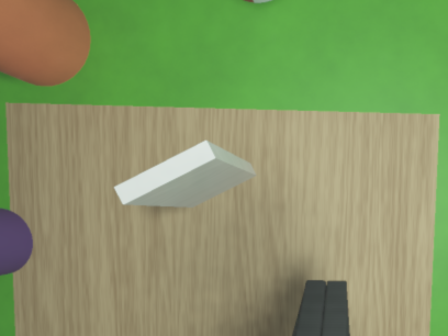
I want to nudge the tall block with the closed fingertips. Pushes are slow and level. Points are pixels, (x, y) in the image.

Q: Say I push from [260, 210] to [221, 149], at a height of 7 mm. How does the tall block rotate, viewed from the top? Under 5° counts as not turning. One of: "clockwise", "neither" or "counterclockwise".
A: counterclockwise
